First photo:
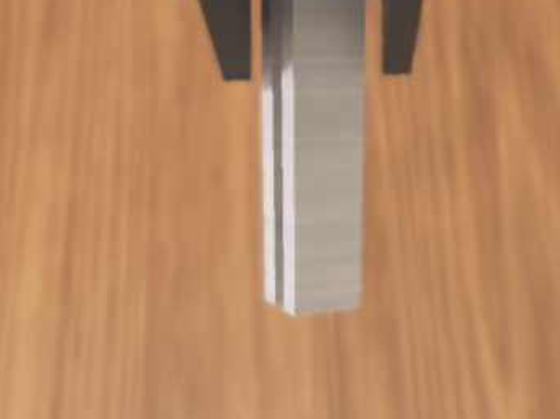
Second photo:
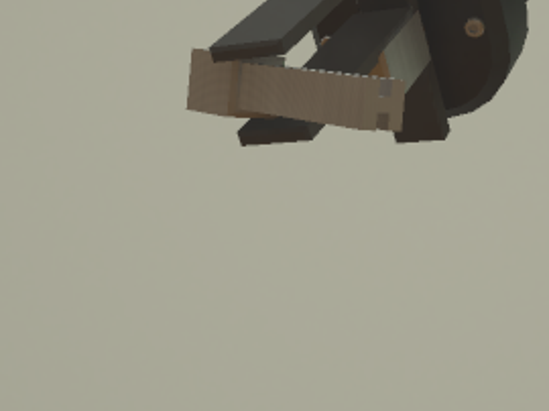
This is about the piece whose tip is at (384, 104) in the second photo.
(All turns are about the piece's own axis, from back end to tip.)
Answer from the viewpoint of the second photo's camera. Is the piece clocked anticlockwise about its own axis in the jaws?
no

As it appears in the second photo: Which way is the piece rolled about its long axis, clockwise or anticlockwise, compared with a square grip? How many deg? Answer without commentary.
28° clockwise
